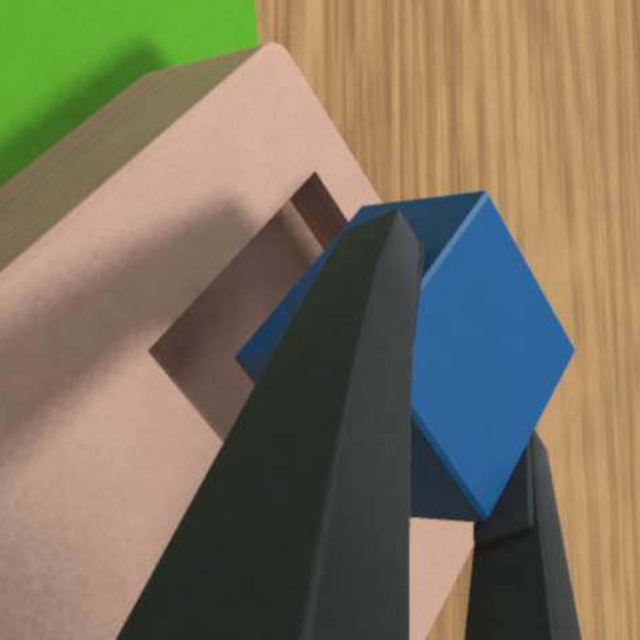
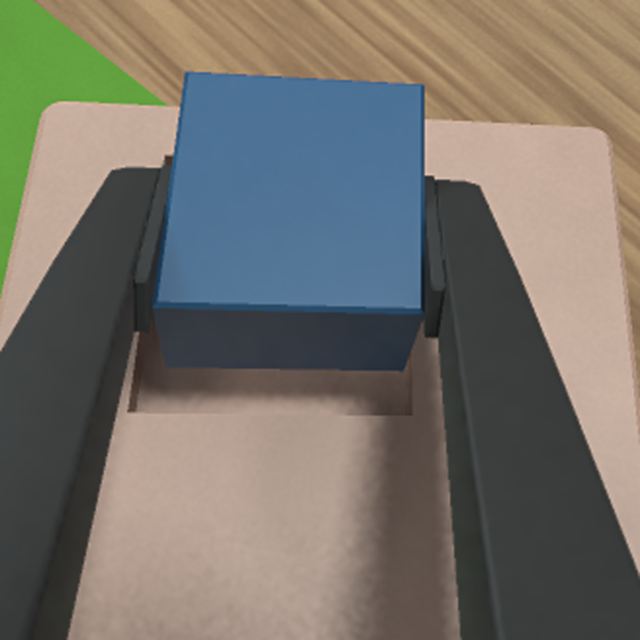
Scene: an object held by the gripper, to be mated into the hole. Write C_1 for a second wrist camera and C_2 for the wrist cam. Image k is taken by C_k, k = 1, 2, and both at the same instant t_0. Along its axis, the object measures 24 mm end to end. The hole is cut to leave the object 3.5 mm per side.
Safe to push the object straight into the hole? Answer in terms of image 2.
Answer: Yes. It's lined up and straight, so guide it straight in.
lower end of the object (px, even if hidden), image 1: (355, 355)
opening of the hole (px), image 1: (309, 349)
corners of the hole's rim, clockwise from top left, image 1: (315, 170), (430, 348), (304, 540), (147, 351)
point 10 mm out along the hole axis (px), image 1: (360, 347)
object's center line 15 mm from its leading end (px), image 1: (437, 353)
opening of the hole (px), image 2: (282, 278)
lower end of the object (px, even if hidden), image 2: (294, 258)
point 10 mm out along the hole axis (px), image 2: (283, 252)
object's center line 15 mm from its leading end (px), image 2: (297, 214)
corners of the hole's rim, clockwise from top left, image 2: (164, 154), (413, 165), (412, 415), (127, 412)
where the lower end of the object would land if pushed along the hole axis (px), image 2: (292, 279)
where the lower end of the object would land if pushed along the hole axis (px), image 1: (314, 356)
